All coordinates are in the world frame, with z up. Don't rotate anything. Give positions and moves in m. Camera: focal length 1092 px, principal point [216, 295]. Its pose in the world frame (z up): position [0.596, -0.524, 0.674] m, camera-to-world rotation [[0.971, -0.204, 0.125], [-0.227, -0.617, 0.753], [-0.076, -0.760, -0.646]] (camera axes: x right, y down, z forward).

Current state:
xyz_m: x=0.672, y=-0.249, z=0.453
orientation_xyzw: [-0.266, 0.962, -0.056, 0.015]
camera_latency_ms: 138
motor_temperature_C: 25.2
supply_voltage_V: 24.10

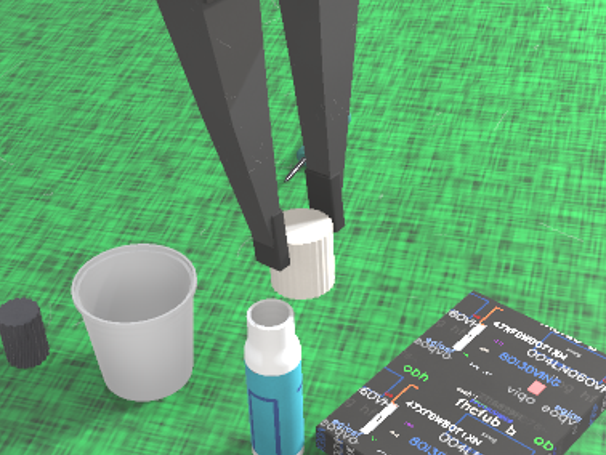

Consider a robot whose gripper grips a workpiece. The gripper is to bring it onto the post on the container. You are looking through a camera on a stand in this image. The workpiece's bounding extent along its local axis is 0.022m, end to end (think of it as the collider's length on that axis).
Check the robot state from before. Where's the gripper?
x=0.672, y=-0.249, z=0.453
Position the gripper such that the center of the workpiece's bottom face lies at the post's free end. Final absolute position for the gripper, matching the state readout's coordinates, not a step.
x=0.658, y=-0.257, z=0.448
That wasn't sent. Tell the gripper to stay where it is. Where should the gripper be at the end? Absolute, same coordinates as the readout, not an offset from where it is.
x=0.672, y=-0.249, z=0.453
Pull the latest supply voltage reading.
24.10 V
